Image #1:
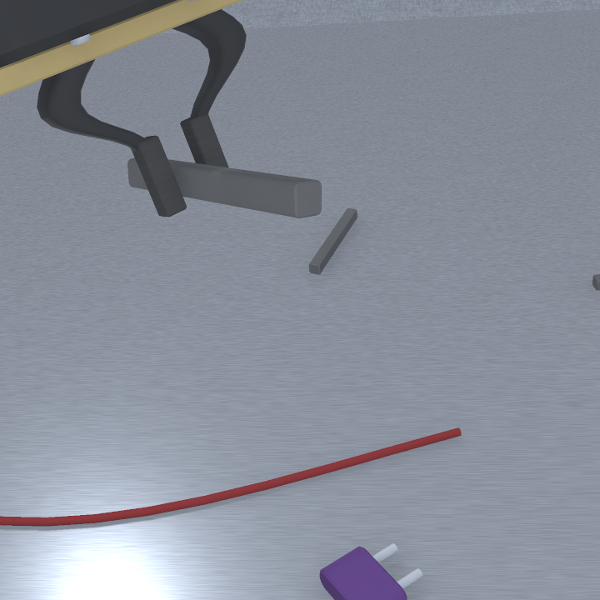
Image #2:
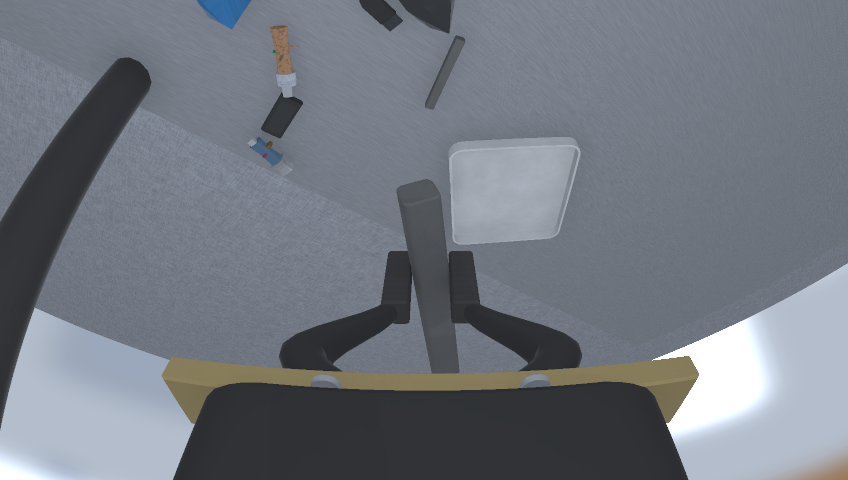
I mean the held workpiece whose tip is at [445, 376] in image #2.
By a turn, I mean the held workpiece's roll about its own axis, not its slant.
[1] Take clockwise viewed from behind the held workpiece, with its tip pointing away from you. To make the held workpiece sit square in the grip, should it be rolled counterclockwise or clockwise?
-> clockwise

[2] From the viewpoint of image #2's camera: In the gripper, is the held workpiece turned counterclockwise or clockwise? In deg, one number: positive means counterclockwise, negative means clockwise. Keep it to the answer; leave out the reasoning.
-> +18

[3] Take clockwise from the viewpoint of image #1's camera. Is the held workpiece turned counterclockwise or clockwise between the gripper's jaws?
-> clockwise
